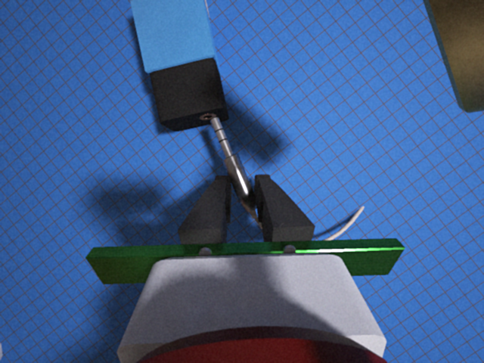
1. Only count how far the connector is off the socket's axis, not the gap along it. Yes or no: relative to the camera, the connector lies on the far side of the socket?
No
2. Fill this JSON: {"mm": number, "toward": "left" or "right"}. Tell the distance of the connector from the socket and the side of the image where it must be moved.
{"mm": 4.0, "toward": "left"}
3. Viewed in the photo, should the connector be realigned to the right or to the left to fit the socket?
Left
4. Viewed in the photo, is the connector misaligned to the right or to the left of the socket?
Right
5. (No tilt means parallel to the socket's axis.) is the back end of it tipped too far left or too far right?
right
